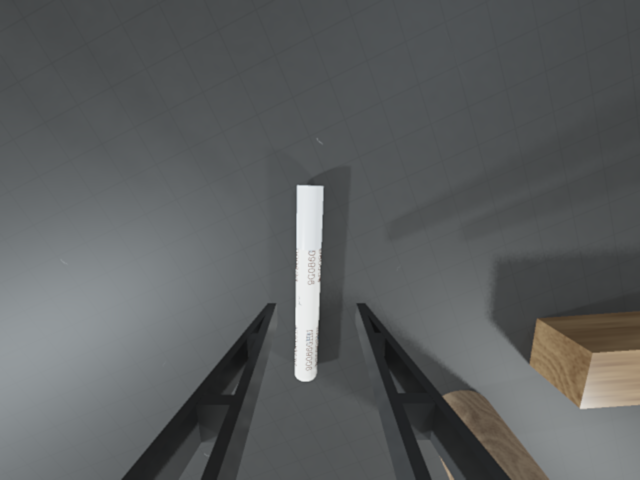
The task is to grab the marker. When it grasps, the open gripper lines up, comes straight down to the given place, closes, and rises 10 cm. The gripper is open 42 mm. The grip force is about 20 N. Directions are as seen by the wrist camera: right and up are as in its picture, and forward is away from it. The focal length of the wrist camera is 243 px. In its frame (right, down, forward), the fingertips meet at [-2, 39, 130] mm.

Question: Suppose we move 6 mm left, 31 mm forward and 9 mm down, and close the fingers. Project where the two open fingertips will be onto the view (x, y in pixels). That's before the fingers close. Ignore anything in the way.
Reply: [275, 312] and [339, 311]

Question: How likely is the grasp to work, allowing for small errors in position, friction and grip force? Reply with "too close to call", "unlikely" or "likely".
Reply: unlikely

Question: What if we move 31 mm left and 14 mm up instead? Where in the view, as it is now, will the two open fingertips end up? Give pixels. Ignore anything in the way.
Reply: [218, 287] and [297, 286]

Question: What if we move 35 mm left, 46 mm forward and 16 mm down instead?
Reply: [239, 315] and [298, 315]
